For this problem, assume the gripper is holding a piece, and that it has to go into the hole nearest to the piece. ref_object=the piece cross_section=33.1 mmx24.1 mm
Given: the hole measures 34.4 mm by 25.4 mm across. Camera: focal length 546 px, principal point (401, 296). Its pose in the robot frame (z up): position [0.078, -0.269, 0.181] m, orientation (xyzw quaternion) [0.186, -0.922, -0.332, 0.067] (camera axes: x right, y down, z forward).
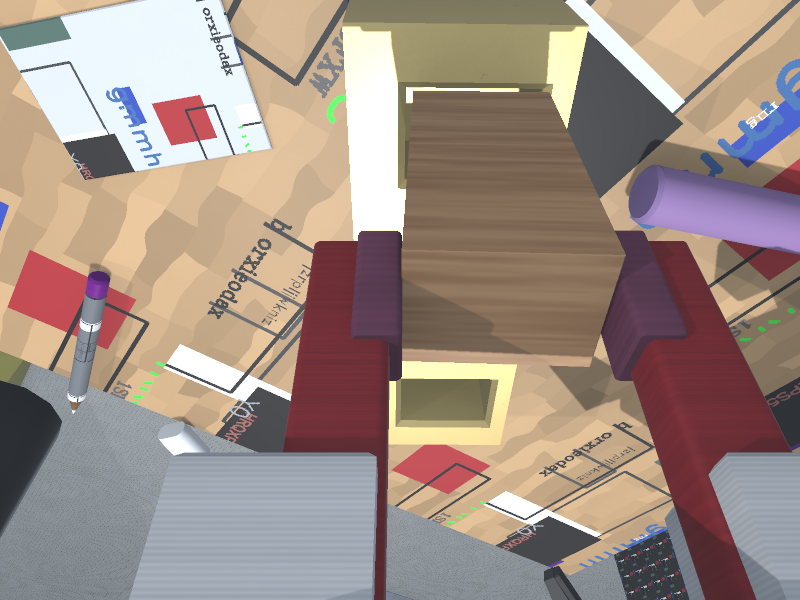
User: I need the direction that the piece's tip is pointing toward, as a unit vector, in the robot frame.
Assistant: [-0.04, -0.02, -1.00]
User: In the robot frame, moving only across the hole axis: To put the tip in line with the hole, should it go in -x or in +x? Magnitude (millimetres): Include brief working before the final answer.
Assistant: Move right ≈ -1.6 mm, along [-0.76, -0.65, 0.00]
Move away from the camera ≈ 1.2 mm, along [-0.65, 0.76, 0.00]
x: -1.6 × -0.76 + 1.2 × -0.65 = 0.4 mm
Answer: 0.4 mm +x
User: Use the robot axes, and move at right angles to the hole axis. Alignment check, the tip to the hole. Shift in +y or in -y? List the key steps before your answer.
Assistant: Move right ≈ -1.6 mm, along [-0.76, -0.65, 0.00]
Move away from the camera ≈ 1.2 mm, along [-0.65, 0.76, 0.00]
y: -1.6 × -0.65 + 1.2 × 0.76 = 2.0 mm
Answer: +y
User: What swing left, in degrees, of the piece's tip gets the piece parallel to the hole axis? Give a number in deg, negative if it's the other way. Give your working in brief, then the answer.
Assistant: Tip at (476, 138)
50 mm back along its center line: (493, 249)
If it were straight, that would be at (505, 248)
The difference has a component of 11.2 px left
At about 5.43 px/mm, that's 11.2 / 5.43 = 2.1 mm
Its rear end leans asin(2.1 / 50) = 2° that way, so its tip points right
Answer: 2
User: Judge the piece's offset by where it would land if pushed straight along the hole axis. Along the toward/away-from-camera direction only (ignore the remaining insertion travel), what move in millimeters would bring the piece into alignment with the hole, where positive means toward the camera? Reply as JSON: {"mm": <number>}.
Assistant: {"mm": -1.2}
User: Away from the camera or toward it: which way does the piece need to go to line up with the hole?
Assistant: away
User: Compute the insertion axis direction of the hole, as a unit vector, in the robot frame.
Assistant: [0.00, 0.00, -1.00]
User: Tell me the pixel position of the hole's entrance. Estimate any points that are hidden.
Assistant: (470, 139)
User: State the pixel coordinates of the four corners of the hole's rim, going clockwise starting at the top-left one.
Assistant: (406, 90), (544, 91), (527, 183), (404, 182)
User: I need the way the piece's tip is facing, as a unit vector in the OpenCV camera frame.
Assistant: [0.04, -0.64, 0.77]
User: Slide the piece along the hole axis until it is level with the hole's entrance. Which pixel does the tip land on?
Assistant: (475, 133)
